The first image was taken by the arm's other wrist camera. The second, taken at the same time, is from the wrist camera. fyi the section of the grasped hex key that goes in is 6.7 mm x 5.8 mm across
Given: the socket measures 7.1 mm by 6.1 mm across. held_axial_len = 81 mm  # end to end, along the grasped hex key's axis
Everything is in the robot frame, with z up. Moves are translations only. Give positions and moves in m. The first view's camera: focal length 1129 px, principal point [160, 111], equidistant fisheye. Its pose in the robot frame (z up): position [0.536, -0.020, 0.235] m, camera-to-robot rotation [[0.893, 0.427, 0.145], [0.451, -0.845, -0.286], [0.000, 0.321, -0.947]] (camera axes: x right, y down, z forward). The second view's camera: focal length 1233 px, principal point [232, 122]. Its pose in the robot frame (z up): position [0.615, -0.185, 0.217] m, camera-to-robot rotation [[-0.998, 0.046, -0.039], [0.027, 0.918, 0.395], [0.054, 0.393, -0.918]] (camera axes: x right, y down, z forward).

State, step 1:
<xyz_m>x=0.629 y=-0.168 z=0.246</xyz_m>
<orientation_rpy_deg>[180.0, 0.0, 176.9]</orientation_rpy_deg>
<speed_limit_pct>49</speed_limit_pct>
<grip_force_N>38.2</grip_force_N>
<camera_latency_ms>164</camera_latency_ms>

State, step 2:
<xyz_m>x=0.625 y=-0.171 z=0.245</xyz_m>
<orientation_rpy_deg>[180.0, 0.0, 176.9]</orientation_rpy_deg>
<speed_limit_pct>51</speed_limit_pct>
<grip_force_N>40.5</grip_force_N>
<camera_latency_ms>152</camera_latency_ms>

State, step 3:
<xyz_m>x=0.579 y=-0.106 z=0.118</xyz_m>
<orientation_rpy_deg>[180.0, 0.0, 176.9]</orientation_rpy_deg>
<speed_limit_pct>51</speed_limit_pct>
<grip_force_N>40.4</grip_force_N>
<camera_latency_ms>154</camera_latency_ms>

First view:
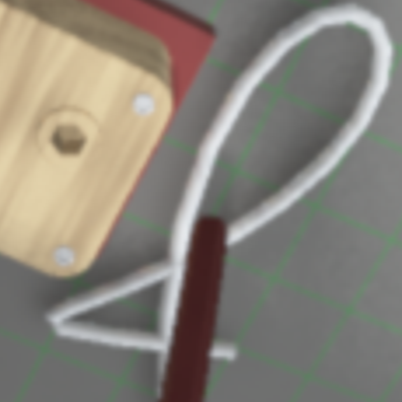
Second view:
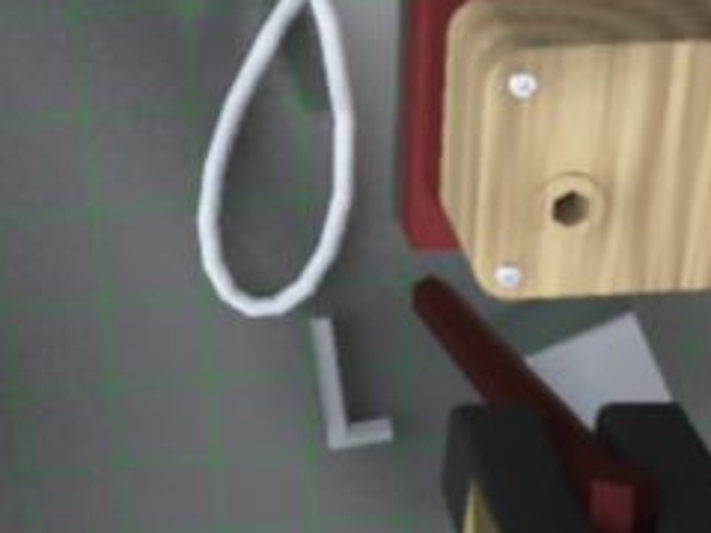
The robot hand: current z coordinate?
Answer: 0.118
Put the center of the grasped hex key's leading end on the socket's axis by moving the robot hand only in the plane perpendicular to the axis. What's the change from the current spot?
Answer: x=-0.027 y=-0.003 z=0.000
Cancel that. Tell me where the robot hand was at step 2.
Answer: x=0.625 y=-0.171 z=0.245
